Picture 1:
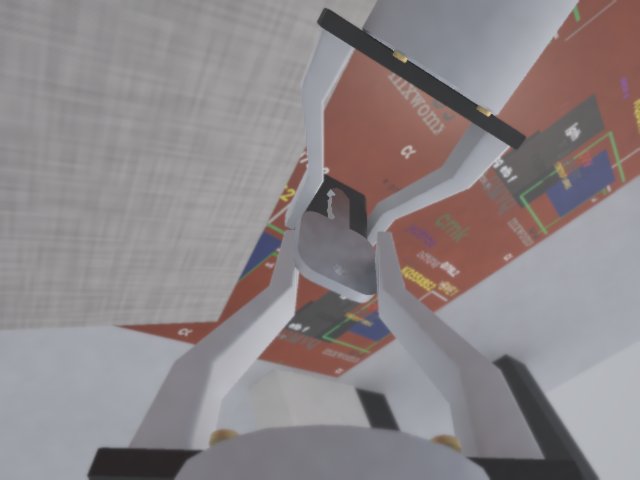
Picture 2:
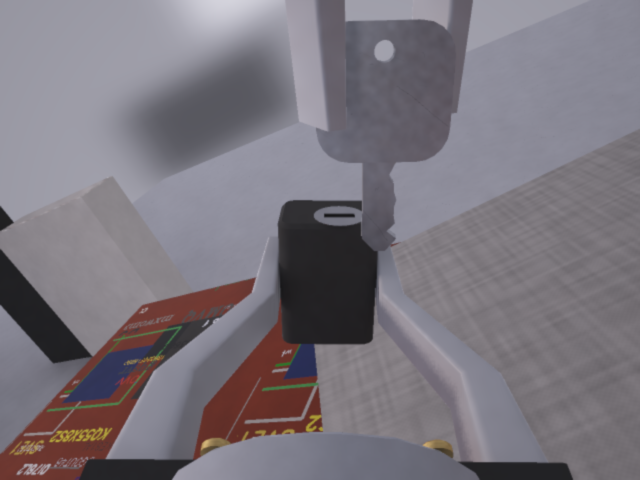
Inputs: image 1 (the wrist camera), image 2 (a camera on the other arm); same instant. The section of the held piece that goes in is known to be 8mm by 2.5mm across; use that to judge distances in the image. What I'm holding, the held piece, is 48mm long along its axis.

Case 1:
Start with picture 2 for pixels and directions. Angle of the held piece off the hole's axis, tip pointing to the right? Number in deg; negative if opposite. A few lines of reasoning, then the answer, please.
Tip at (379,248)
30 mm back along its center line: (382,115)
If it were straight, that would be at (386,115)
The difference has a component of 4.0 px to the left
At about 4.96 px/mm, that's 4.0 / 4.96 = 0.8 mm
Its tail end leans asin(0.8 / 30) = 2° that way, so its tip points to the right
Answer: 2
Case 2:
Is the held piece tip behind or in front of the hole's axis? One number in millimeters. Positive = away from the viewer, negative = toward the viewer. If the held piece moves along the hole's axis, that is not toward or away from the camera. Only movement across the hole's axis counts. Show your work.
Picture 2: tip at (379,248), hole at (339,215)
Picture 1: tip at (337,191), hole at (325,244)
Let g be the gap along the axis, d the offset away from picture 2's camera, and s the offset to the right in picture 2
s ≈ 10.1 mm
In picture 2 it looks -7.4 mm out along the axis: 0.93 g + 0.38 d - 0.02 s = -7.4
In picture 1 it looks 2.8 mm across the axis (right is positive): -0.5 d - 0.86 s = 2.8
Solving: g = 1.6 mm, d = -23.0 mm
Answer: -23.0
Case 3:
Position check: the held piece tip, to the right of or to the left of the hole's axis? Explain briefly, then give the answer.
Tip at (379,248), hole at (339,215)
Gap along the axis ≈ 1.6 mm
Pushed straight in, it lands at (378,254)
Its miss has a component of 40.4 px to the right
Scale that way ≈ 3.99 px/mm
Offset = 40.4 / 3.99 = 10.1 mm
Answer: Right
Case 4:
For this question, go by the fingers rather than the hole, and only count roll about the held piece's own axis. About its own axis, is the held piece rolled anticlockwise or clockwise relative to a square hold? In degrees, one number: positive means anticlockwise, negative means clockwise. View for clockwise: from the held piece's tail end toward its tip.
-32
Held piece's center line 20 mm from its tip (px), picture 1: (337,226)
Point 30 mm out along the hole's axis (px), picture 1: (320,299)
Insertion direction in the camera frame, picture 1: [0.05, -0.61, 0.79]
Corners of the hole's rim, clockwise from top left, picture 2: (324,213), (354,213), (355,217), (323,217)
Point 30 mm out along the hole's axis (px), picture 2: (341,102)
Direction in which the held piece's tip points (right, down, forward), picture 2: [0.02, 0.91, 0.42]
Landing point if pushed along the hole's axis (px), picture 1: (337,189)
